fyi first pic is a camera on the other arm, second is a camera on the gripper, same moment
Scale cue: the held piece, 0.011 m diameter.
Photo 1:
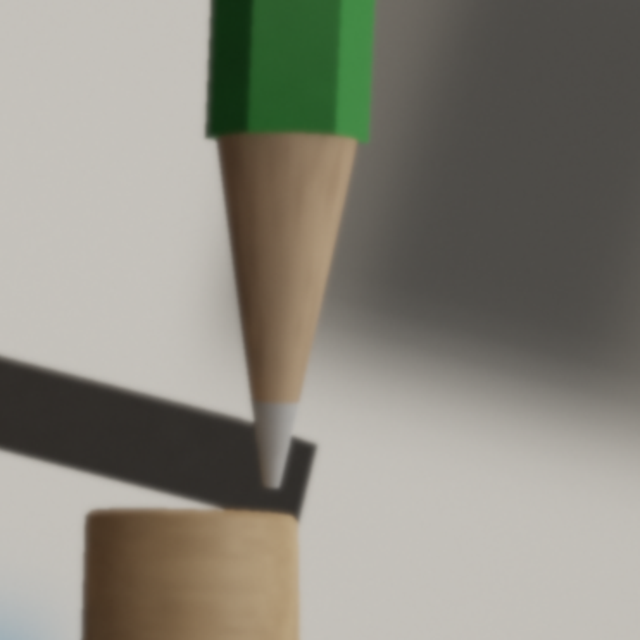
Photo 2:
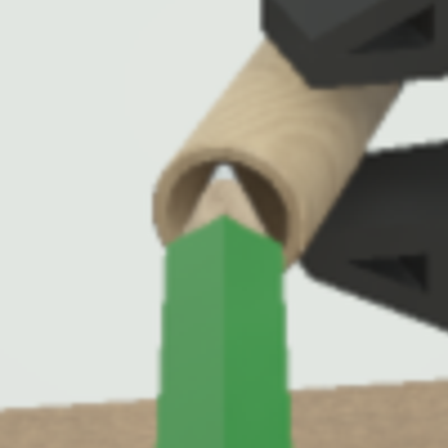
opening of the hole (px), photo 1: (190, 514)
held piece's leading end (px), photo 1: (271, 486)
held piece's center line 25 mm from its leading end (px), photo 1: (286, 121)
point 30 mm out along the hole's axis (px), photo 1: (192, 110)
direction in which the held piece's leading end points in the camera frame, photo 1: [-0.04, 1.00, 0.02]
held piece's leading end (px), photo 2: (223, 171)
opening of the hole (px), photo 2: (227, 218)
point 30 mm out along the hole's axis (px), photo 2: (126, 364)
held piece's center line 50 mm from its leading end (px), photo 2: (223, 419)
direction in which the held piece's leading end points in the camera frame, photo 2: [0.00, -0.34, 0.94]
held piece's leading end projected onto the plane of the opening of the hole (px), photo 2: (230, 162)
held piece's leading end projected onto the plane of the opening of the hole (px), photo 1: (271, 516)
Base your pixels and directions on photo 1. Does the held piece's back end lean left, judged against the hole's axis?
no
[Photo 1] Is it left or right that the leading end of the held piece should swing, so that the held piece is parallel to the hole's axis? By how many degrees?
right, 2 degrees
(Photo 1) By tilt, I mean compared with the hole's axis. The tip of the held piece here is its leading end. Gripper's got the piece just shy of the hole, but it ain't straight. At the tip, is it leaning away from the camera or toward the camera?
Away
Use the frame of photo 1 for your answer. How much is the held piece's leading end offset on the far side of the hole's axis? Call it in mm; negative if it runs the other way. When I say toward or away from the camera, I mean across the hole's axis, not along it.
-0.1
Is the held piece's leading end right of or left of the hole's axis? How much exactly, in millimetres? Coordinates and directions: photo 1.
right, 5.5 mm
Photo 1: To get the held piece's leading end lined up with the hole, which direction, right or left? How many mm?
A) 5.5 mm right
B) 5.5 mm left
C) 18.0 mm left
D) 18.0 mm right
B
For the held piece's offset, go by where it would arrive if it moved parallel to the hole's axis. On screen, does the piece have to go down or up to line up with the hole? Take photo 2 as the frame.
Down
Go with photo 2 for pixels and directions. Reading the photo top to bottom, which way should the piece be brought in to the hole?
Toward the bottom
